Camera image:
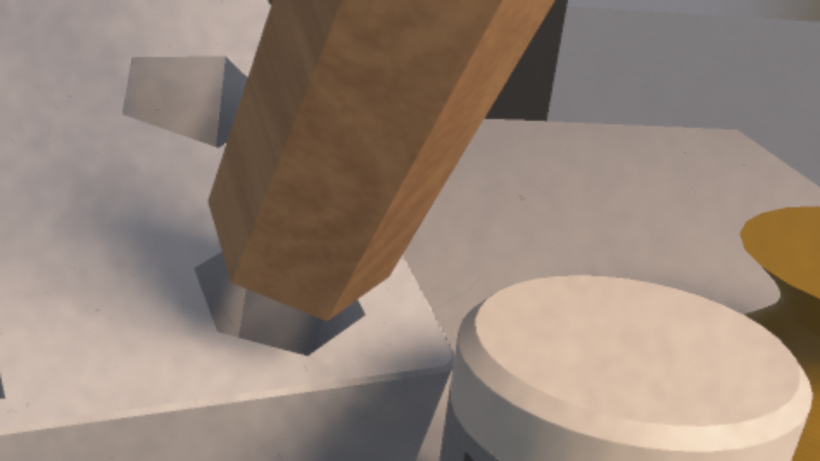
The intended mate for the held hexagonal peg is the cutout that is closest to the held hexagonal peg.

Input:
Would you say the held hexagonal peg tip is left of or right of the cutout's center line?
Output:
Right

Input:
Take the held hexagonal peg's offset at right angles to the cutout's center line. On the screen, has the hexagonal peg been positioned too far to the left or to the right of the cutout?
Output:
It has been positioned too far to the right.

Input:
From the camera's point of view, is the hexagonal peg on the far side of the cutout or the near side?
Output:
The near side

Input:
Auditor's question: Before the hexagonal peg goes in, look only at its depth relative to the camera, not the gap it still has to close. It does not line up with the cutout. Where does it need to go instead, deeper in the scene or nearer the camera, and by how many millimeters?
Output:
Deeper in the scene, 7.0 mm

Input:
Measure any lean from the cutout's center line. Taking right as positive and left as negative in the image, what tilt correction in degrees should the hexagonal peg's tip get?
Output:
9°

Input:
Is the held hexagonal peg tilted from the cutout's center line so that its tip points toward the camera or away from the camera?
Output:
Away

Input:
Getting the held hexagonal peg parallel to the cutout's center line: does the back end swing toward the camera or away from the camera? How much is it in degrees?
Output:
Away, 8°

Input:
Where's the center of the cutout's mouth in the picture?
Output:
[280, 291]

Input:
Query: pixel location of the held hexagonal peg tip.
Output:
[298, 244]

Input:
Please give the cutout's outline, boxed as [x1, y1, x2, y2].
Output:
[196, 235, 362, 353]

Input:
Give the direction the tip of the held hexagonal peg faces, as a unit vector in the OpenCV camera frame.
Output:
[-0.34, 0.45, 0.83]

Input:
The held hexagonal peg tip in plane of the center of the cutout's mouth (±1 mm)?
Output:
No

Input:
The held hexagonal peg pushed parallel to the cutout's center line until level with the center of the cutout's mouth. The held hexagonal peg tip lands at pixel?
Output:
[282, 323]

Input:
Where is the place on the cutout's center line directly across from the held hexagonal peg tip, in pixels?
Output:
[295, 212]
